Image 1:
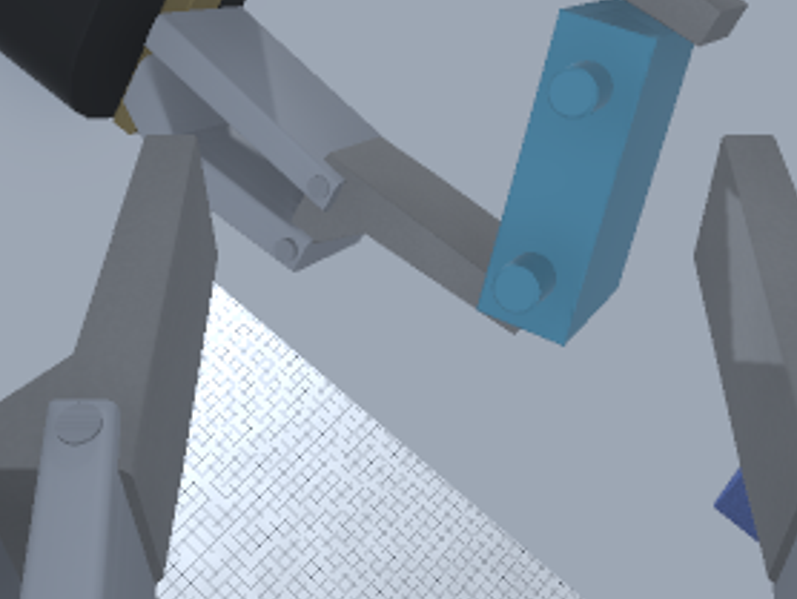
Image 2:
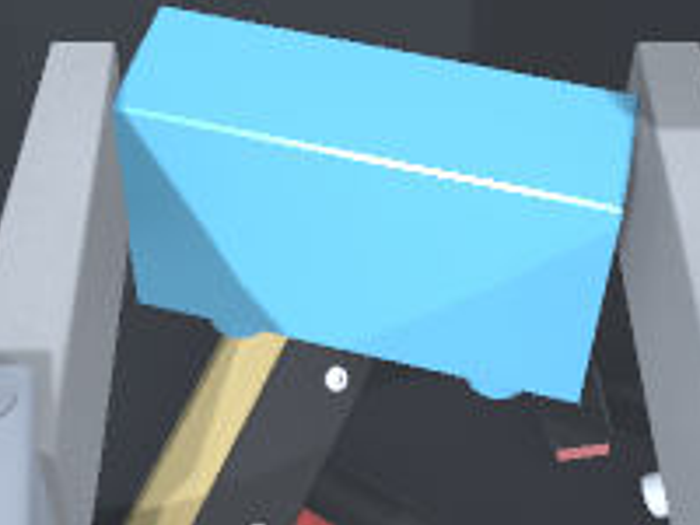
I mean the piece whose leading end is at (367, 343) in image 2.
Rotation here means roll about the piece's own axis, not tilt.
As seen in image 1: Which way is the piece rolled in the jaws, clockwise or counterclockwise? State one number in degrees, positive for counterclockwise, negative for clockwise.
+15
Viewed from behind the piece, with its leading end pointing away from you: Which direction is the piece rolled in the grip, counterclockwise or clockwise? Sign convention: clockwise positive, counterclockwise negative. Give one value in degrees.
+15
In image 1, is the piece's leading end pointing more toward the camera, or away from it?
Toward
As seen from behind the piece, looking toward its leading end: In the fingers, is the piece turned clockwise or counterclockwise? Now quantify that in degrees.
15° clockwise
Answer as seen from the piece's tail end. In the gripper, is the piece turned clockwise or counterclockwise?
Clockwise
